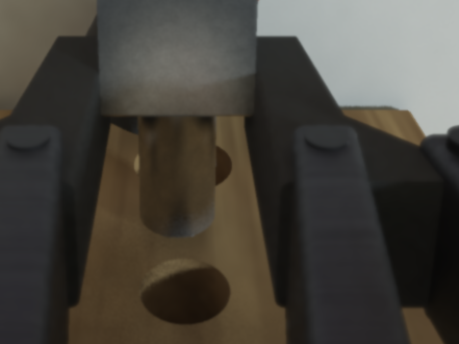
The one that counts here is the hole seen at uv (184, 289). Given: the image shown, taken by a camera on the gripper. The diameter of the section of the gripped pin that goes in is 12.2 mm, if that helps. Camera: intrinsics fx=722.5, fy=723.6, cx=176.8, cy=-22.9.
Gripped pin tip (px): [177, 218]
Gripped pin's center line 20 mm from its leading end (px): [177, 108]
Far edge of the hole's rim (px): [184, 258]
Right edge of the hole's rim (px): [230, 290]
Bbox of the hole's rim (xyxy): [139, 259, 230, 324]
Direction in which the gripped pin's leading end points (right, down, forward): [0.00, 0.95, 0.31]
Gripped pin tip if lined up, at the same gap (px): [184, 278]

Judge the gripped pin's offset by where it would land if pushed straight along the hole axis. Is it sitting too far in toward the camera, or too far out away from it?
Too far out away from it

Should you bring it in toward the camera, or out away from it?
In toward the camera

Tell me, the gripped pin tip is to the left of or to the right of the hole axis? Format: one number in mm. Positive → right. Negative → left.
-1.2

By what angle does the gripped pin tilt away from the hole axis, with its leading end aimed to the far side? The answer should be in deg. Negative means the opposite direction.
0

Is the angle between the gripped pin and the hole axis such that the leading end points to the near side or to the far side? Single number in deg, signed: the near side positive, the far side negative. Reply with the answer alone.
0
